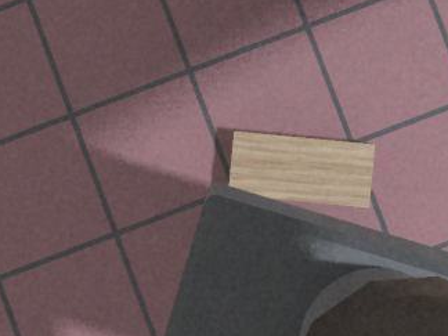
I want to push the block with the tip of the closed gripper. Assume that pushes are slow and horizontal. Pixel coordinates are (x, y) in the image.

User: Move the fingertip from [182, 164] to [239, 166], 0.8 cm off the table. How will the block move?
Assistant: It slides along with almost no turn.

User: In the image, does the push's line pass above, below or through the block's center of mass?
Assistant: Through it

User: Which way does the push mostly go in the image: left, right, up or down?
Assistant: right
